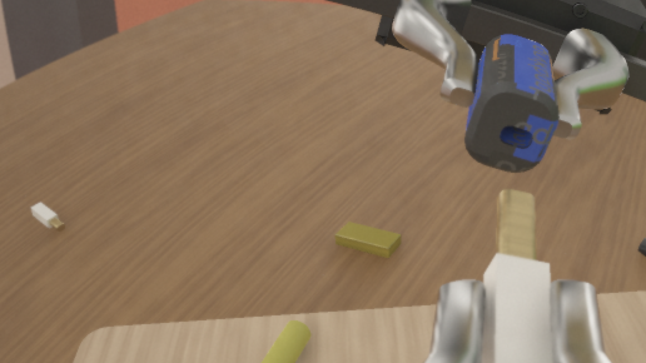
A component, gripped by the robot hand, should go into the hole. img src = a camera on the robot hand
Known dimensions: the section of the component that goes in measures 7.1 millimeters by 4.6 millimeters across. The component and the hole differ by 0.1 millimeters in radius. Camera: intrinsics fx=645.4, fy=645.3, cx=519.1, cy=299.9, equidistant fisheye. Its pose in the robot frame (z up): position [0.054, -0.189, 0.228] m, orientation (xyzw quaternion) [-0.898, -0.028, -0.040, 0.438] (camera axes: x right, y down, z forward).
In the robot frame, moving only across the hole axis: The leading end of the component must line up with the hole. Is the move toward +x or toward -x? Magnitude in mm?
0.0 mm
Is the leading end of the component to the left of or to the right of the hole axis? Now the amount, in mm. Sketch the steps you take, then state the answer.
Leading end at (516, 197), hole at (516, 137)
Gap along the axis ≈ 24.5 mm
Pushed straight in, it lands at (516, 137)
Its miss has a component of 0.1 px to the left
Scale that way ≈ 4.56 px/mm
Offset = 0.1 / 4.56 = 0.0 mm
Final answer: 0.0 mm
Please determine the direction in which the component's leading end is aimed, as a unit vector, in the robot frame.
[-0.05, 0.92, 0.38]
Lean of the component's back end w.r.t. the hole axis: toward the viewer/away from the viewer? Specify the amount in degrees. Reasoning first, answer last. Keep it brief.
Leading end at (516, 197)
30 mm back along its center line: (516, 342)
If it were straight, that would be at (516, 306)
The difference has a component of 43.1 px away from the viewer
At about 4.53 px/mm, that's 43.1 / 4.53 = 9.5 mm
Its back end leans asin(9.5 / 30) = 18° that way, so its leading end points toward the viewer
Final answer: away, 18°
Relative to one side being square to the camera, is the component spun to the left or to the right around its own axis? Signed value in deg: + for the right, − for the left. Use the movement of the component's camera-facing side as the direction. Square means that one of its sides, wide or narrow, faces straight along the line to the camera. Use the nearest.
+20
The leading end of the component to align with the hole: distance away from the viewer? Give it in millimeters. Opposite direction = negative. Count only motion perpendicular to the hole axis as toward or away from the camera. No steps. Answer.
-0.1
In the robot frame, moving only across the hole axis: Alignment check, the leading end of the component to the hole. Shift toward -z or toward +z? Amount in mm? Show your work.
Move to the right ≈ 0.0 mm, along [1.00, 0.02, 0.09]
Move away from the viewer ≈ -0.1 mm, along [0.09, 0.07, -0.99]
z: 0.0 × 0.09 + -0.1 × -0.99 = 0.1 mm
Final answer: +z, 0.1 mm
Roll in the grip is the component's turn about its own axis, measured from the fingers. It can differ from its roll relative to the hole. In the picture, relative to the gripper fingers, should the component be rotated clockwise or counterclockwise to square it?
It should be rotated counterclockwise.
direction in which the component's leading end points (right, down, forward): [0.00, -0.87, 0.49]
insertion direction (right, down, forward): [0.00, -0.67, 0.74]
